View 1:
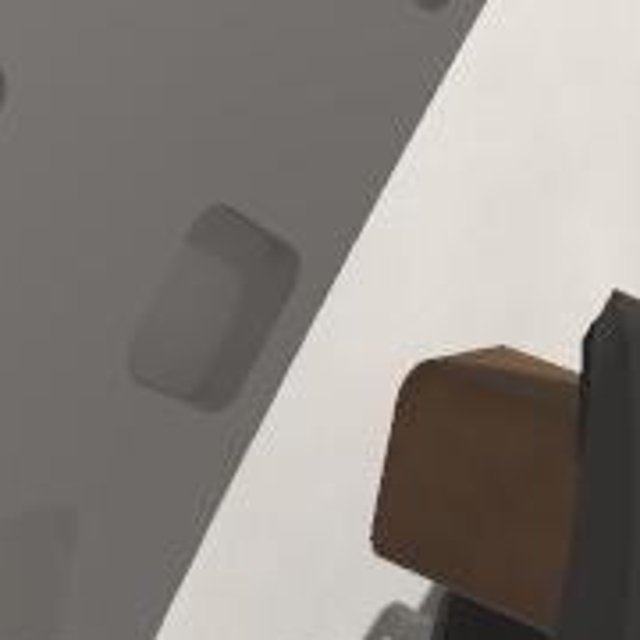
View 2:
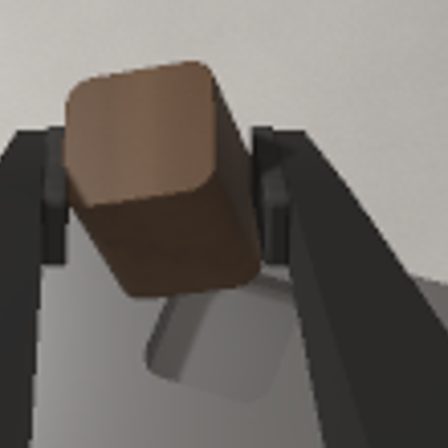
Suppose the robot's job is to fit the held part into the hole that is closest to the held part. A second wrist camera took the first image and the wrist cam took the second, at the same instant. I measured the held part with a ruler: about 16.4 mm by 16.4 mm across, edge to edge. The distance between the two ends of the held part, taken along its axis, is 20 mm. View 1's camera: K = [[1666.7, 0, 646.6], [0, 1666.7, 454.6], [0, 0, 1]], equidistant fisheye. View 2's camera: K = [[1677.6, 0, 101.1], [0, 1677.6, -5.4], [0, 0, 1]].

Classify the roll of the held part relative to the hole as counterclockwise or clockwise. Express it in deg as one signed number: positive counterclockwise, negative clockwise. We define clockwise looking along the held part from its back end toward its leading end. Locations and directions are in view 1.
23
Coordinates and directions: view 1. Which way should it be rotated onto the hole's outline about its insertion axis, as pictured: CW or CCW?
CW
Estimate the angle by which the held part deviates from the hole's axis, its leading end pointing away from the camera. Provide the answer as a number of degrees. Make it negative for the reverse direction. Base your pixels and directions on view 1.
0
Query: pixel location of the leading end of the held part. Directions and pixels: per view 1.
(442,449)
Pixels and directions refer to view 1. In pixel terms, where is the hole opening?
(216,312)
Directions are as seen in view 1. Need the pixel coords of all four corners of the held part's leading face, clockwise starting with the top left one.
(401,363), (517,340), (478,523), (363,564)
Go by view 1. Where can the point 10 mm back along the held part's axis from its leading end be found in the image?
(547,492)
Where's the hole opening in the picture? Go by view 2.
(223,328)
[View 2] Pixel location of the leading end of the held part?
(190,229)
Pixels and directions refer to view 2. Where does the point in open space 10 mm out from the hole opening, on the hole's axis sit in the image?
(208,292)
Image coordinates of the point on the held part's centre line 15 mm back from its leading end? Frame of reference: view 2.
(152,159)
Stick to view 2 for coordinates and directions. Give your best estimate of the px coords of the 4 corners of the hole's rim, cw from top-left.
(185,252), (309,286), (262,409), (136,369)
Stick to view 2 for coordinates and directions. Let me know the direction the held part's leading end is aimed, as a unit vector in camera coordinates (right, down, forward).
[0.30, 0.60, 0.74]
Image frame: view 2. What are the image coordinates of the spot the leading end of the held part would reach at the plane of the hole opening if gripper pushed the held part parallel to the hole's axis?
(232,332)
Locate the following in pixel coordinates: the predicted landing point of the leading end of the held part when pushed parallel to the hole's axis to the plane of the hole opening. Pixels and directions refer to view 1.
(208,325)
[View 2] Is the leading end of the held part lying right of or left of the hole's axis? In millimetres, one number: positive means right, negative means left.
0.9
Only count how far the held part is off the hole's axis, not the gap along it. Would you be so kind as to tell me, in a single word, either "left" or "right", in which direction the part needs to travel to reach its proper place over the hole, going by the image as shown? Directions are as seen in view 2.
left
